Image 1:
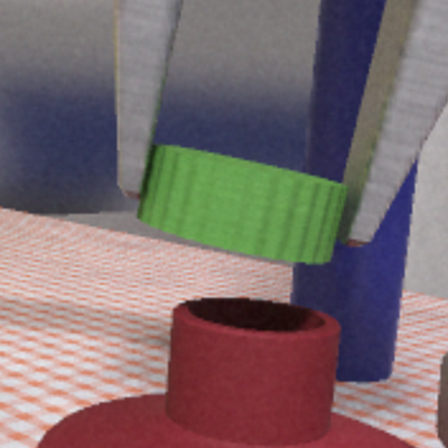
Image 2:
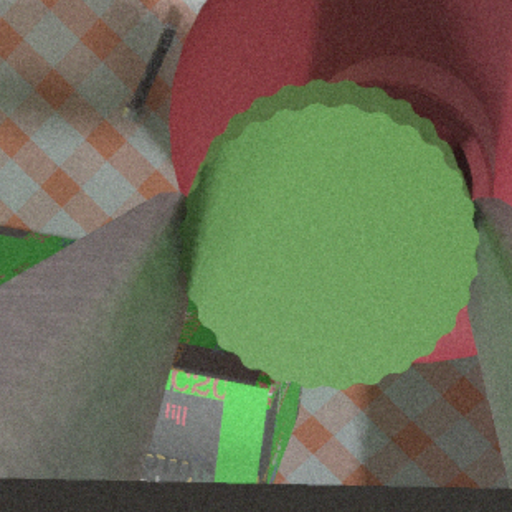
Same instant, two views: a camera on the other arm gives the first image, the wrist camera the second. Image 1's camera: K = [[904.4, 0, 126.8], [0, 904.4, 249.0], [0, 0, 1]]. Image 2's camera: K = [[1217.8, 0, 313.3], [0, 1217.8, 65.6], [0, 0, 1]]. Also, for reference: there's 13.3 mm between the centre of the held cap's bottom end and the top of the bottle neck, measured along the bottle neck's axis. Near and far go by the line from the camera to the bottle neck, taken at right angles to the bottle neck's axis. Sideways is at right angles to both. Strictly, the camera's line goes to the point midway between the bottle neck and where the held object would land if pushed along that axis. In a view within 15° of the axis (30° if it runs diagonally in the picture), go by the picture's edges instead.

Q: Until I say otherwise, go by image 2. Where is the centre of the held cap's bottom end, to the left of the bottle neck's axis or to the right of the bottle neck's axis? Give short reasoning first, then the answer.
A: Leading end at [329, 214], bottle neck at [382, 188]
Gap along the axis ≈ 13.3 mm
Pushed straight on, it lands at [343, 184]
Its miss has a component of 37.6 px left
Scale that way ≈ 7.53 px/mm
Offset = 37.6 / 7.53 = 5.0 mm
Final answer: left

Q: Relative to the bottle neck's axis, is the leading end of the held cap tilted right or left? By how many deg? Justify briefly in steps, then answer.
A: Leading end at [329, 214]
10 mm back along its center line: [328, 241]
If it were straight, that would be at [316, 241]
The difference has a component of 11.7 px right
At about 8.72 px/mm, that's 11.7 / 8.72 = 1.3 mm
Its tail end leans asin(1.3 / 10) = 7° that way, so its leading end points left
Final answer: 7° left
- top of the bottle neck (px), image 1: [255, 314]
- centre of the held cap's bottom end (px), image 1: [232, 237]
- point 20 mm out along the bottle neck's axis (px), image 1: [266, 200]
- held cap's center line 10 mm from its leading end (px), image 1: [245, 180]
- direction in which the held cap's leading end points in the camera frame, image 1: [-0.21, 0.97, 0.16]
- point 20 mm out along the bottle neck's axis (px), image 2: [365, 236]
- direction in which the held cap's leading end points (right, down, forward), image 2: [0.02, -0.20, 0.98]
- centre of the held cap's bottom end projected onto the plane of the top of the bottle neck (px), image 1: [225, 312]
